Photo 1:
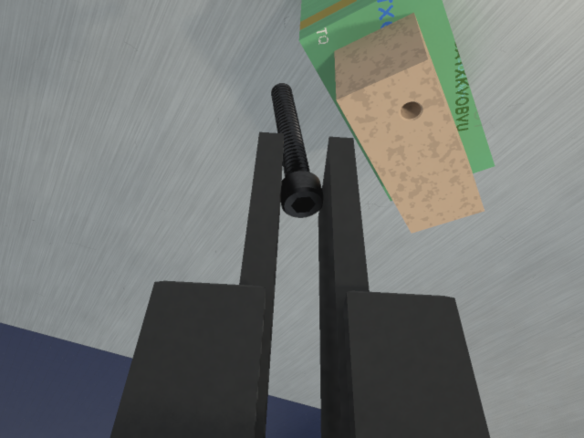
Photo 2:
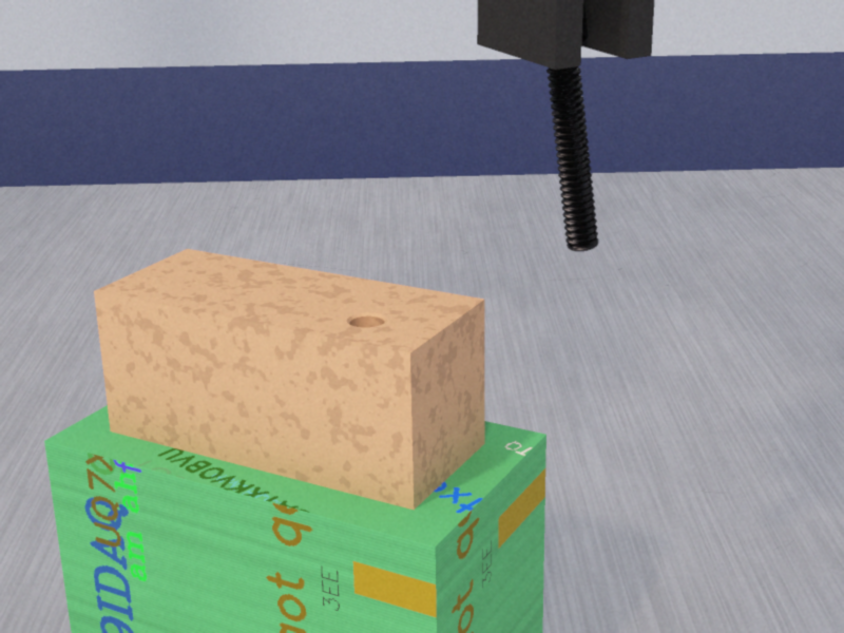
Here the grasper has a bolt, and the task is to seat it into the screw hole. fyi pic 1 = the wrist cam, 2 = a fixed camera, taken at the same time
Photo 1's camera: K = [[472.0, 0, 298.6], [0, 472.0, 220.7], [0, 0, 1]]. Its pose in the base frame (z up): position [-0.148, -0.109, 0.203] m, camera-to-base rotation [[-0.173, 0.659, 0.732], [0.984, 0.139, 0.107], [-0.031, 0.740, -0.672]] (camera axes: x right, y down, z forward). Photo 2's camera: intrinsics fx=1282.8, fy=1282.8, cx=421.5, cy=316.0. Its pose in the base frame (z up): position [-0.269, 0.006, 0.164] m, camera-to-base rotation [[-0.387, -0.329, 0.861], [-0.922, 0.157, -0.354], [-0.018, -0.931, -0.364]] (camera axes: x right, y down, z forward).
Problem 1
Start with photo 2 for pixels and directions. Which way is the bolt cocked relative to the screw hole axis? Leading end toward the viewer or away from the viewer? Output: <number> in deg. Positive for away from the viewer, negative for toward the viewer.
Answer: 5
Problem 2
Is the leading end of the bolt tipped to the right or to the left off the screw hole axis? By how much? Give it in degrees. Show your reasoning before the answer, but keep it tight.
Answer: Leading end at (582, 245)
30 mm back along its center line: (565, 85)
If it were straight, that would be at (587, 80)
The difference has a component of 23.3 px to the left
At about 5.85 px/mm, that's 23.3 / 5.85 = 4.0 mm
Its back end leans asin(4.0 / 30) = 8° that way, so its leading end points to the right
Answer: Right, 8°
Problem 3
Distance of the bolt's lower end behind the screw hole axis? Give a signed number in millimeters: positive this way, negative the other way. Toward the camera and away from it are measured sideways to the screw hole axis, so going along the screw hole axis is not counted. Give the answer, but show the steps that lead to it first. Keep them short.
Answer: Photo 2: leading end at (582, 245), screw hole at (366, 319)
Photo 1: leading end at (281, 91), screw hole at (410, 111)
Let g be the gap along the axis, d the offset away from photo 2's camera, and s the offset to the right in photo 2
s ≈ 38.6 mm
In photo 2 it looks 12.0 mm out along the axis: 0.93 g + 0.36 d - 0.03 s = 12.0
In photo 1 it looks -32.2 mm across the axis (right is positive): -0.82 d - 0.58 s = -32.2
Solving: g = 9.5 mm, d = 12.0 mm
Answer: 12.0
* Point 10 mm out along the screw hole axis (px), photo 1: (415, 131)
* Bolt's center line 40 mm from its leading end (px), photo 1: (301, 193)
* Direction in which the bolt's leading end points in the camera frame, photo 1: [-0.13, -0.73, 0.67]
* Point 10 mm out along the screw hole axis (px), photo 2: (365, 266)
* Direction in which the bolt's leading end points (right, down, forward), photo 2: [0.15, 0.88, 0.44]
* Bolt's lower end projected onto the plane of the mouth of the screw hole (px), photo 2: (581, 295)
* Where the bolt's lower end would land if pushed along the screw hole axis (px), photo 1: (283, 73)
